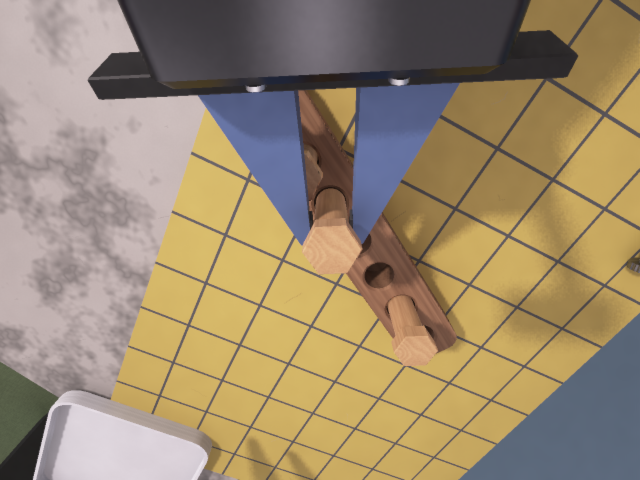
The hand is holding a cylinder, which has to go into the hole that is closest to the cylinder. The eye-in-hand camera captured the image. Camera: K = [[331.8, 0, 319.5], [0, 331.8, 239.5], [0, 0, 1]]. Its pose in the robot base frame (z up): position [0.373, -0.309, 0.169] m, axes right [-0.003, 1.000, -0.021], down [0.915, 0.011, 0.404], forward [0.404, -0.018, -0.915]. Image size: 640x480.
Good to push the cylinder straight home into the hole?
Yes. It's lined up and straight, so guide it straight in.

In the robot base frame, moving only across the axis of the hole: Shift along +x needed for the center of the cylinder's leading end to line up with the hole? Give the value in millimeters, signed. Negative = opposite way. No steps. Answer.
+0.6

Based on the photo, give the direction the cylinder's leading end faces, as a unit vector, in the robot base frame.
[0.00, 0.00, -1.00]

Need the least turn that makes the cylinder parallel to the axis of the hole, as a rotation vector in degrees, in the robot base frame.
[0, 0, 0]
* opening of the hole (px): [330, 203]
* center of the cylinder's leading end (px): [330, 202]
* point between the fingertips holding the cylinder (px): [331, 240]
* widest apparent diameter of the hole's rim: 33 px
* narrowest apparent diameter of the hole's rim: 31 px
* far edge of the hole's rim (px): [330, 219]
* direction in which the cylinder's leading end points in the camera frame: [0.02, -0.40, 0.91]
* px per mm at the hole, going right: 1.9
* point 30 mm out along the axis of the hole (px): [330, 224]
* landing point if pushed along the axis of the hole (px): [330, 202]
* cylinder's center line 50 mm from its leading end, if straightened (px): [331, 241]
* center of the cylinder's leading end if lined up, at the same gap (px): [330, 203]
